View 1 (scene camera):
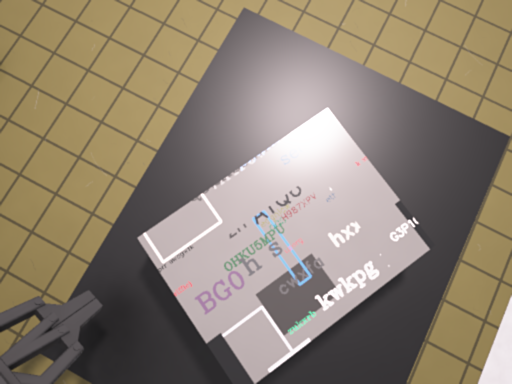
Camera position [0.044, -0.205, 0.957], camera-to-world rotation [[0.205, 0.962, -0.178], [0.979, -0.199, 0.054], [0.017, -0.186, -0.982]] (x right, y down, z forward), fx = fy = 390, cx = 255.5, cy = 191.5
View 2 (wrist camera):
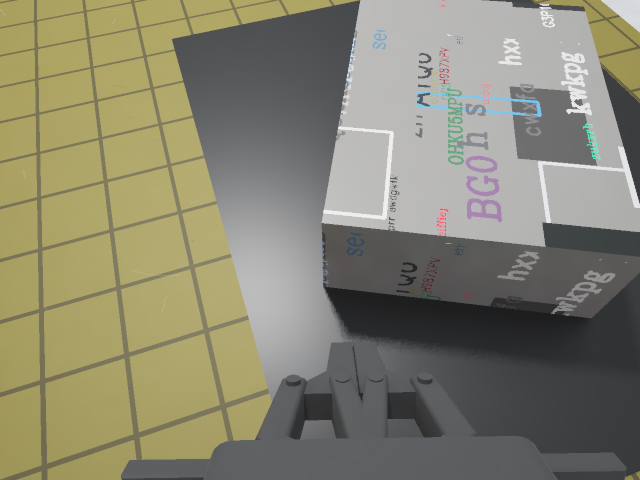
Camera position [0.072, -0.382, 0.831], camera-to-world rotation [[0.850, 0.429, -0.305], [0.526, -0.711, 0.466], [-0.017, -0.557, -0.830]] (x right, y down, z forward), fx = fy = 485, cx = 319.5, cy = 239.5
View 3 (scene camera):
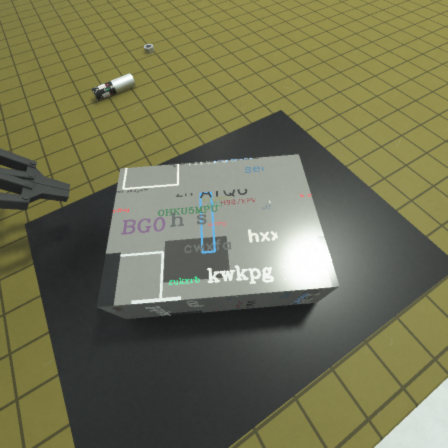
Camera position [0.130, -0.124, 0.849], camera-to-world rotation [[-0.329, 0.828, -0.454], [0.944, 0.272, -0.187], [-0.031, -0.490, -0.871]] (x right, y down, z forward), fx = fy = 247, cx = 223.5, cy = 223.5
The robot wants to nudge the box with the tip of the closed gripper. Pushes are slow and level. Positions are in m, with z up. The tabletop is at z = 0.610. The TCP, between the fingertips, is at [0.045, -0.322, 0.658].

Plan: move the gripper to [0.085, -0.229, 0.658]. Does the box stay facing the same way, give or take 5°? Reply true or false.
false

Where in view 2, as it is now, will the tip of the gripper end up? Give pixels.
[537, 224]

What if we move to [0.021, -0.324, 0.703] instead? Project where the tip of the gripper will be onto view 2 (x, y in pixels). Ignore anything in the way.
[284, 266]

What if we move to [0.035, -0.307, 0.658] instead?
[347, 308]

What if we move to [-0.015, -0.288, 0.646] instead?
[274, 236]

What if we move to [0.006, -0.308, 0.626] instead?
[291, 311]
